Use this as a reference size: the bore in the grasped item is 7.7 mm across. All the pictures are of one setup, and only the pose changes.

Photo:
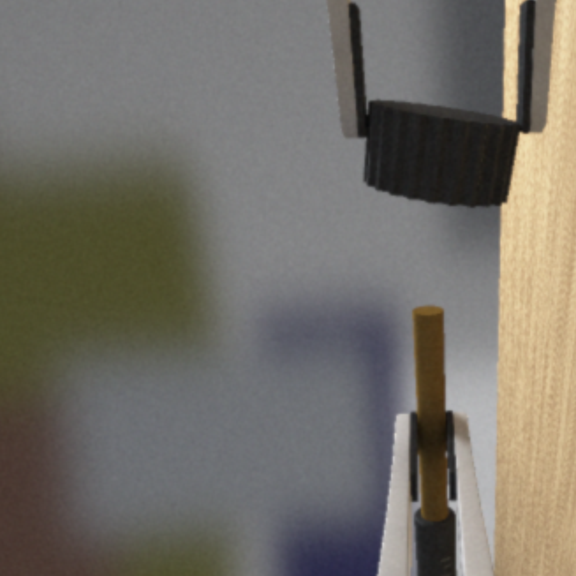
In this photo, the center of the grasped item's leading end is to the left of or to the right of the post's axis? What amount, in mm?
2.7 mm right

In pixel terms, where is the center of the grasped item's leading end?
[436, 189]

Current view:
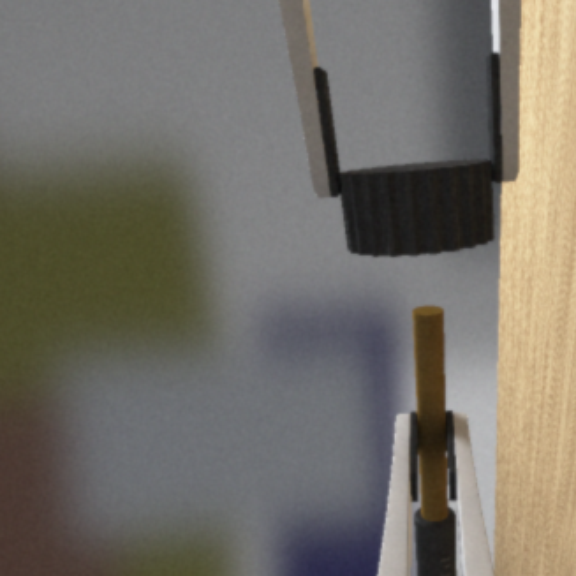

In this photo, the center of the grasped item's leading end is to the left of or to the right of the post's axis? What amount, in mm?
1.0 mm left

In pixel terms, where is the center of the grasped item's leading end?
[421, 243]

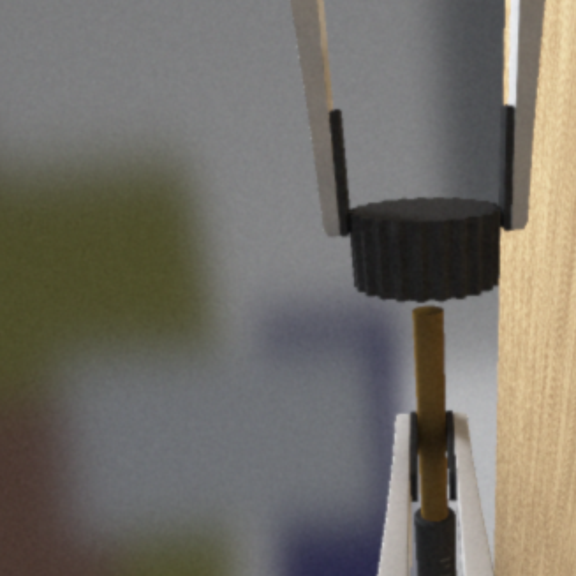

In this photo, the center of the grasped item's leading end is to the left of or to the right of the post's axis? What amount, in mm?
0.0 mm

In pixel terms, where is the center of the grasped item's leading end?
[427, 281]

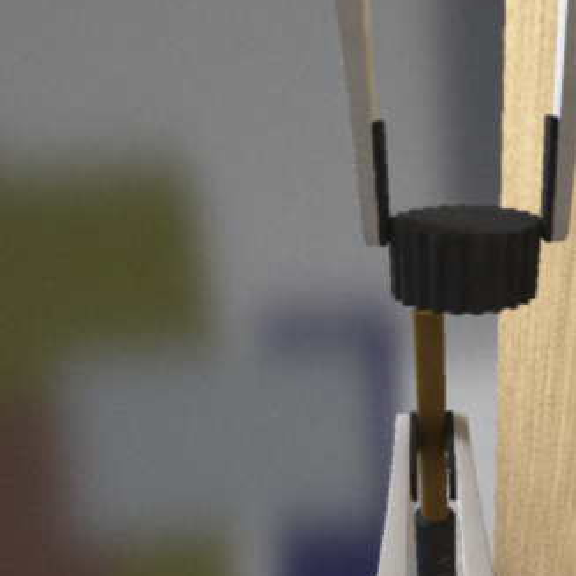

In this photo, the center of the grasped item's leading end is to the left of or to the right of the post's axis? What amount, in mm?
8.5 mm right

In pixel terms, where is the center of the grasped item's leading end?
[464, 291]

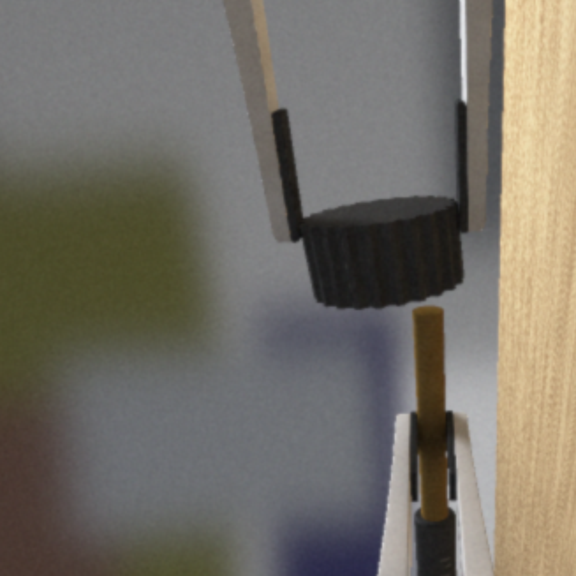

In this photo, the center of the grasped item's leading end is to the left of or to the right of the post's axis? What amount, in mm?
8.5 mm left

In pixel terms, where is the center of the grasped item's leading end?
[389, 286]

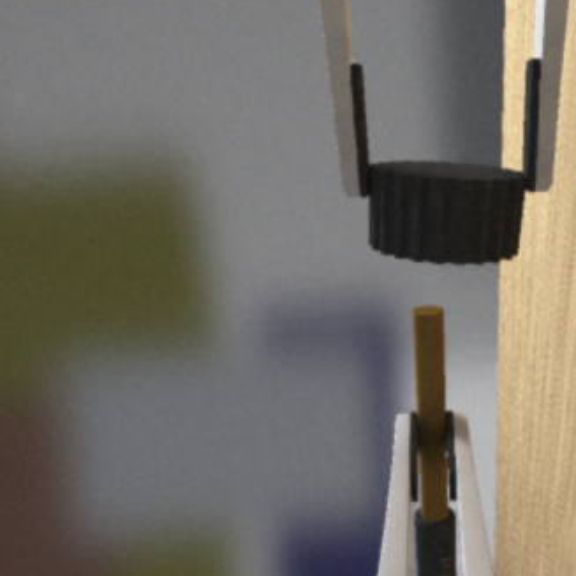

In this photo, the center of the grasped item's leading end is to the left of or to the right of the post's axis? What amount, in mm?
4.0 mm right

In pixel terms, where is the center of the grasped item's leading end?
[443, 247]

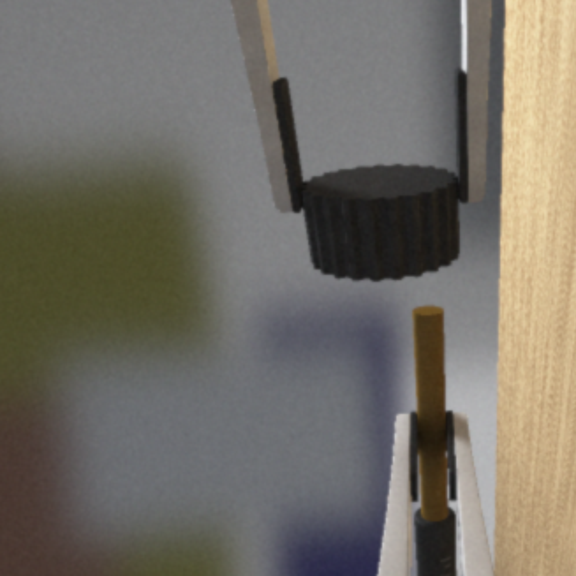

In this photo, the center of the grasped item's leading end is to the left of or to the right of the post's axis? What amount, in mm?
9.1 mm left

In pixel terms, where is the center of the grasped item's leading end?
[386, 255]

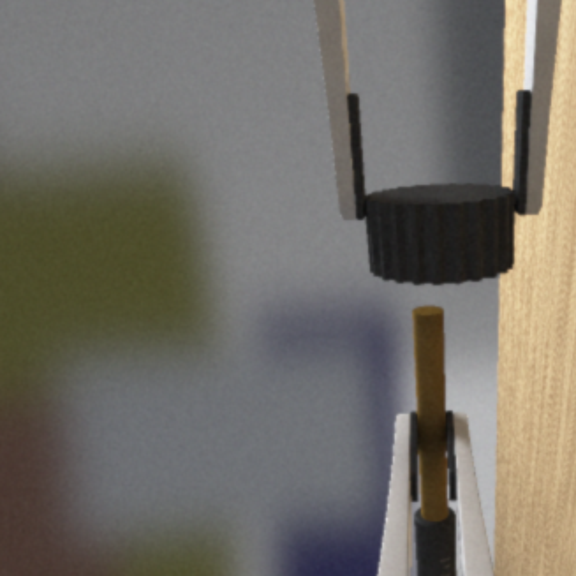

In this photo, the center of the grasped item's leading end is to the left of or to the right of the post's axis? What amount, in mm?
3.5 mm right

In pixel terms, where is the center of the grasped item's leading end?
[441, 266]
